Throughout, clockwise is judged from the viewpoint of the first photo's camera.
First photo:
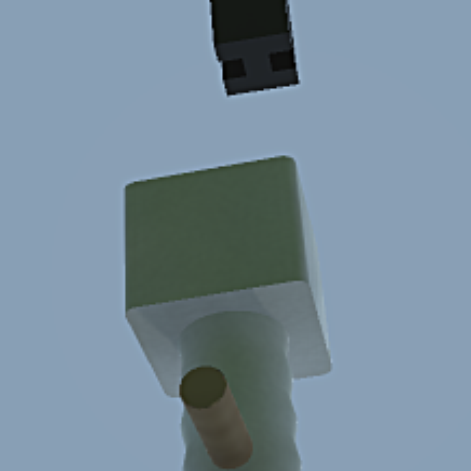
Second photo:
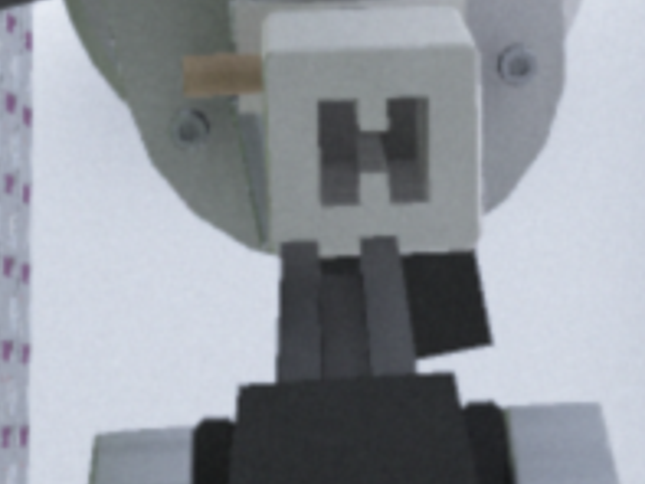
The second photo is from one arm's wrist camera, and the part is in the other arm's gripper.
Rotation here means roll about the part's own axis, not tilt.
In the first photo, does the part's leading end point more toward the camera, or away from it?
away

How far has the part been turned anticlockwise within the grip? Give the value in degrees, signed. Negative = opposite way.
10

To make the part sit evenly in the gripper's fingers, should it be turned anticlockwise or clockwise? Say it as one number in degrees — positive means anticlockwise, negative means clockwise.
-10
